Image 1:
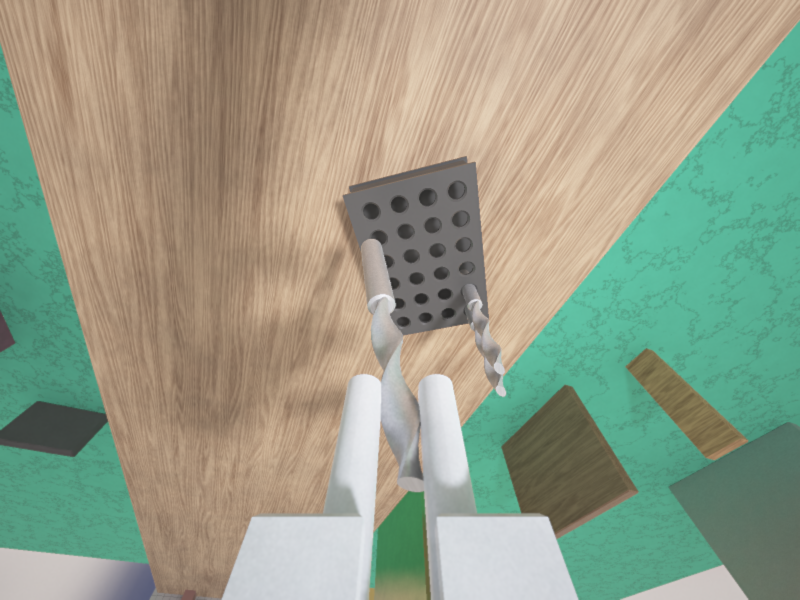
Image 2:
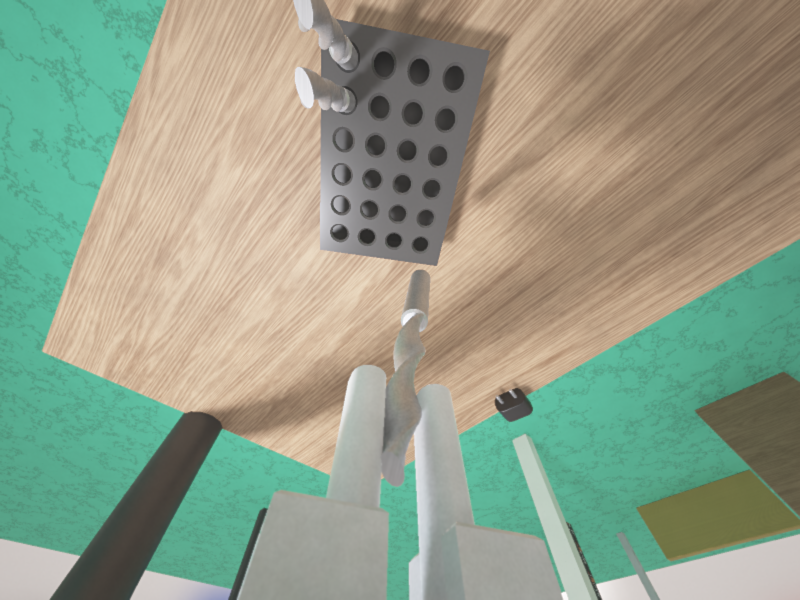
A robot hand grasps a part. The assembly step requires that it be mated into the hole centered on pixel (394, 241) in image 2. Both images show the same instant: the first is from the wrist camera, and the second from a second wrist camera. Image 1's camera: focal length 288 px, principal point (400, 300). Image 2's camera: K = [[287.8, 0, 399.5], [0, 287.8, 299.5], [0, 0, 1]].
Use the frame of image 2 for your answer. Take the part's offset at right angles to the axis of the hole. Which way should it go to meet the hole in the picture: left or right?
Left
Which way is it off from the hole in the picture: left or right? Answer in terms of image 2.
Right
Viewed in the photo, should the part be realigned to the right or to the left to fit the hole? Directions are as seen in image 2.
Left
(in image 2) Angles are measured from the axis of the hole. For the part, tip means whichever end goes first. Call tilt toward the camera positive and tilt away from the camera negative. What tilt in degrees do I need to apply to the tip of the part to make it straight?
+8°
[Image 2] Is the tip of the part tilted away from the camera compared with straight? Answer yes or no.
yes
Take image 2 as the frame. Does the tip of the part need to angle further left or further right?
Further left
